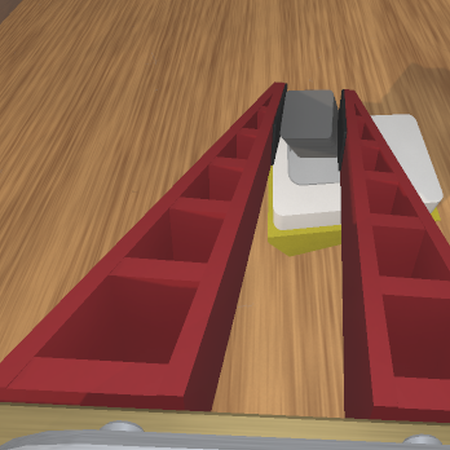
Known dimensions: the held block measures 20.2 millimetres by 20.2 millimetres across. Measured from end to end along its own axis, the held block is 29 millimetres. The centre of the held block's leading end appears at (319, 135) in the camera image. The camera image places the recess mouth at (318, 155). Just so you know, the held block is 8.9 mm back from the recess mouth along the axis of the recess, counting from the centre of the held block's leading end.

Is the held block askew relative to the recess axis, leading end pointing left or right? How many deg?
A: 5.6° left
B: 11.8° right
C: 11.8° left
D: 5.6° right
B
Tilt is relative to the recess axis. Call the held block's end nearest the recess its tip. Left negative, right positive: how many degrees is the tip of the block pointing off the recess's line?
11.8°
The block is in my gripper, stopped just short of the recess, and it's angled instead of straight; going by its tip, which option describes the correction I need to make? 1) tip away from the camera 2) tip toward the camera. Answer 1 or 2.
2
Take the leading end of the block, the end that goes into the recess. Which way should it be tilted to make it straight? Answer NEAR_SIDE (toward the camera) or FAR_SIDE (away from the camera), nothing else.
NEAR_SIDE
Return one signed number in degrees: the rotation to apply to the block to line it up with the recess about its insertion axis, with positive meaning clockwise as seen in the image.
-9.7
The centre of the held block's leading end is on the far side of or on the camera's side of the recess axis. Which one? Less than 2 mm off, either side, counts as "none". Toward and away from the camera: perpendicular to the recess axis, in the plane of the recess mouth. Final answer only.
far side
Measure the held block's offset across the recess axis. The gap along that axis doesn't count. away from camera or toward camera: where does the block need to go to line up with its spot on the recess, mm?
toward camera, 4.7 mm
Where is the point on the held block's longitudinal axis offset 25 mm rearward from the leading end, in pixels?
(309, 116)
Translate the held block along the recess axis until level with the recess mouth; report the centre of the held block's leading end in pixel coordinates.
(317, 146)
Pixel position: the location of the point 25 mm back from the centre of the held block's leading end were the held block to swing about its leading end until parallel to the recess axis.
(324, 101)
